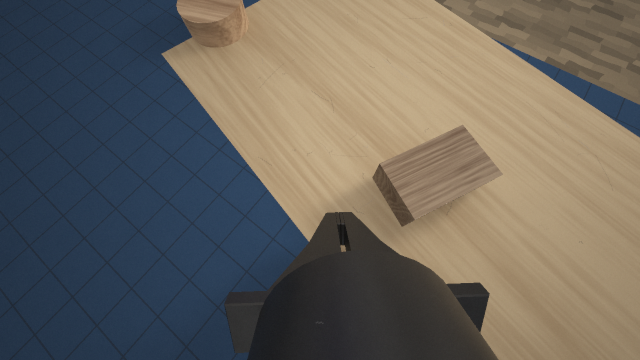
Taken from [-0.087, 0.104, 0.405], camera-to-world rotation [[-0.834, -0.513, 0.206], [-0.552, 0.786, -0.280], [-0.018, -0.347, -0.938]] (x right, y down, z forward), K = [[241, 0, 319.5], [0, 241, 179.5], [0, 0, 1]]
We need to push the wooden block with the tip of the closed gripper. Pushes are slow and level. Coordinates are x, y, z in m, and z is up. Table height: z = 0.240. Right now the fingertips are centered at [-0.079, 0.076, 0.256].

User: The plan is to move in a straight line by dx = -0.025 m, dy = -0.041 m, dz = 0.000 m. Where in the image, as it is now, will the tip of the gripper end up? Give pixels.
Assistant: [405, 189]

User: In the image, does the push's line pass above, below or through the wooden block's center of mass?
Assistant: Through it

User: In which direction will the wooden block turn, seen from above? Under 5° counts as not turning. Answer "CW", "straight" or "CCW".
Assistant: straight

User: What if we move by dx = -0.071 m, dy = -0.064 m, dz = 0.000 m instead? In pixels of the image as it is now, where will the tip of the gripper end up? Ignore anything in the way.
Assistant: [488, 199]

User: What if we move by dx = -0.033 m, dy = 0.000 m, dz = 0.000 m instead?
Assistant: [385, 252]
